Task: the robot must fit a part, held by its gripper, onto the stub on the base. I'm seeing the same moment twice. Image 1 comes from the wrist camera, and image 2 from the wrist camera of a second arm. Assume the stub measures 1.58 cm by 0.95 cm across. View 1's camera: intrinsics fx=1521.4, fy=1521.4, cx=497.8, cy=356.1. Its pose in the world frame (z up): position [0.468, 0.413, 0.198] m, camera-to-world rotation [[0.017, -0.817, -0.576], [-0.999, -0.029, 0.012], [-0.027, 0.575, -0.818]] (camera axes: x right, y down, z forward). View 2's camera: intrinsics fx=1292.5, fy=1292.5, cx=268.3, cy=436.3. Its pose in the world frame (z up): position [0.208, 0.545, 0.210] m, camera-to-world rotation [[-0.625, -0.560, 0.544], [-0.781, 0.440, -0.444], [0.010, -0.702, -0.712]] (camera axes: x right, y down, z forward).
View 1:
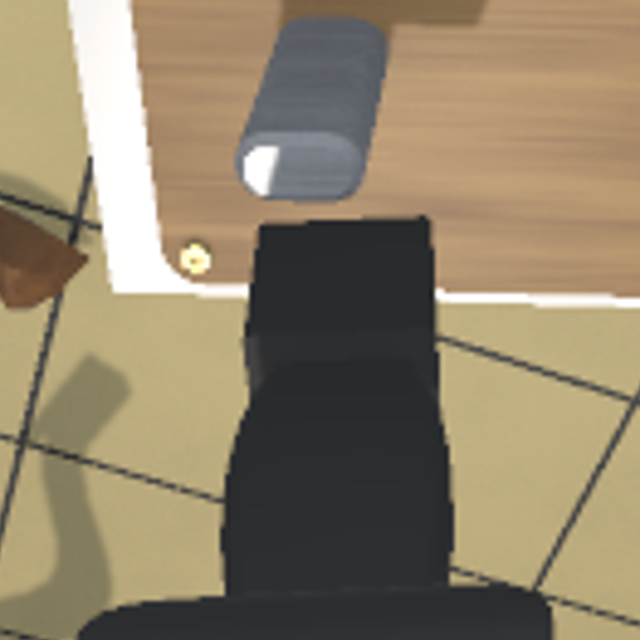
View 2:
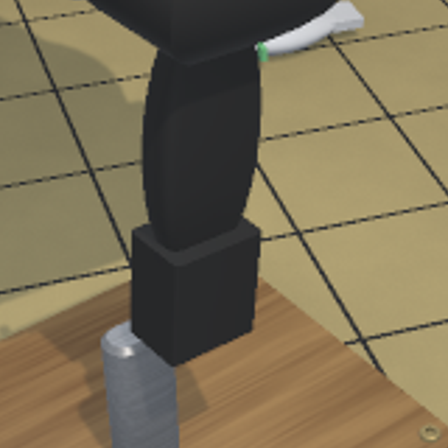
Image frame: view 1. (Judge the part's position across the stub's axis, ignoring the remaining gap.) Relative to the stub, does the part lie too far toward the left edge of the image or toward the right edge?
It lies too far toward the right edge.
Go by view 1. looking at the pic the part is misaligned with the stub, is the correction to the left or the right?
to the left
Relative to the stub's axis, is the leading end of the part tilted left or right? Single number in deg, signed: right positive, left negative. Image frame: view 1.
-5
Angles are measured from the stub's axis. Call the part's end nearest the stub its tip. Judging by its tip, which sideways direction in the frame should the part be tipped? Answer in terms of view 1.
Right
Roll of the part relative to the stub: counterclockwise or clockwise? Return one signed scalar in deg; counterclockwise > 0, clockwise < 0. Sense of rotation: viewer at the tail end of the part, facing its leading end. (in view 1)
2
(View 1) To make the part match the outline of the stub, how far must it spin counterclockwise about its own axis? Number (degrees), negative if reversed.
-2
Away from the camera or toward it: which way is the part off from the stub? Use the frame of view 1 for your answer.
away
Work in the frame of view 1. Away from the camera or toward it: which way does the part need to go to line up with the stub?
toward
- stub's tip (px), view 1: [298, 172]
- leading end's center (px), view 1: [349, 269]
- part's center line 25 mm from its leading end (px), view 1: [344, 393]
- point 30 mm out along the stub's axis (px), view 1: [259, 310]
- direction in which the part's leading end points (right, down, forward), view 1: [-0.06, -0.58, 0.81]
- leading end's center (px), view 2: [192, 331]
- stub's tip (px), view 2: [136, 329]
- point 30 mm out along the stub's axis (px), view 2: [126, 207]
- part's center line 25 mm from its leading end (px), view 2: [197, 225]
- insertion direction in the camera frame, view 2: [-0.01, 0.70, 0.71]
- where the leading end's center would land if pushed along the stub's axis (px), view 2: [192, 346]
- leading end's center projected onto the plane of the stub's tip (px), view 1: [352, 252]
